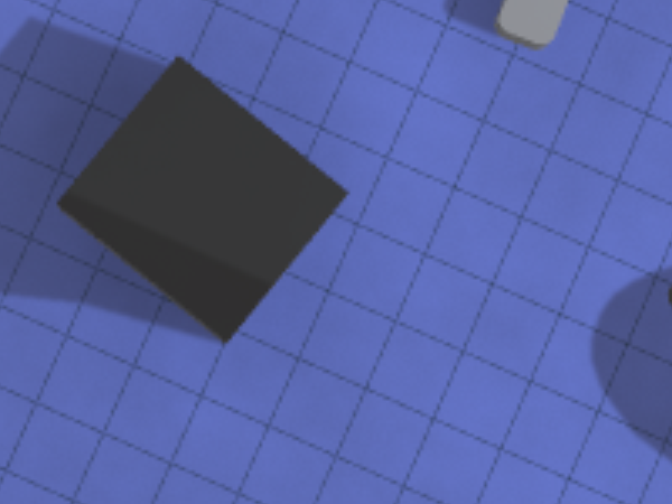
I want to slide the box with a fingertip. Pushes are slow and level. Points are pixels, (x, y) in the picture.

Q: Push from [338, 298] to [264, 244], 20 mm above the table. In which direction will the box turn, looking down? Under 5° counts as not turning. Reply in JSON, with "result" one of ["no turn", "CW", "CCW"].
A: {"result": "no turn"}

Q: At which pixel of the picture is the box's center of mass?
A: [202, 202]

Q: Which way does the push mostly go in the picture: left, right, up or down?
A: left
